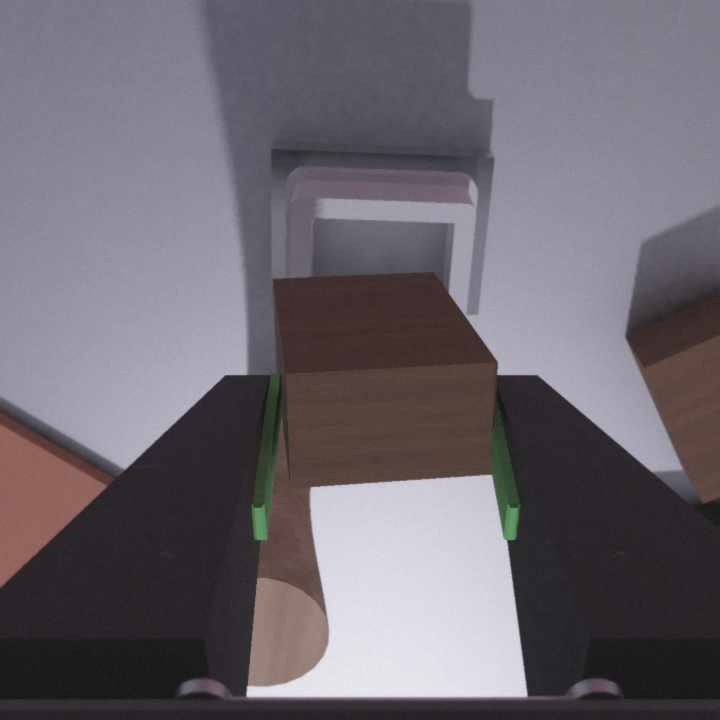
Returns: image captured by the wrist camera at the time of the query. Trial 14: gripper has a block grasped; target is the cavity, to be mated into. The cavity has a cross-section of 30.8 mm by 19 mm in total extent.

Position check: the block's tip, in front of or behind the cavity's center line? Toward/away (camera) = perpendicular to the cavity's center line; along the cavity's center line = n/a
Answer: In front
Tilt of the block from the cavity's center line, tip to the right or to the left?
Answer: Left
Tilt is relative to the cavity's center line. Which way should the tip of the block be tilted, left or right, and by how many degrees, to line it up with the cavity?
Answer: Right, 7 degrees
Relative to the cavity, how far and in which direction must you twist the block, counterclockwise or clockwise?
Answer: Twist it 2° clockwise.
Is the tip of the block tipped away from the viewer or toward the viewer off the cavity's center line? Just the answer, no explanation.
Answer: Away
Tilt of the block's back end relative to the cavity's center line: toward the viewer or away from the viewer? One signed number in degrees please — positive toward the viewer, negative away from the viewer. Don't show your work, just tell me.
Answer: +4
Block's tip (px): (354, 321)
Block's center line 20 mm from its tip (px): (369, 361)
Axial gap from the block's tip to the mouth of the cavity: 32.6 mm
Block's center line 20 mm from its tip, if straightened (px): (354, 370)
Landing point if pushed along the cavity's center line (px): (354, 260)
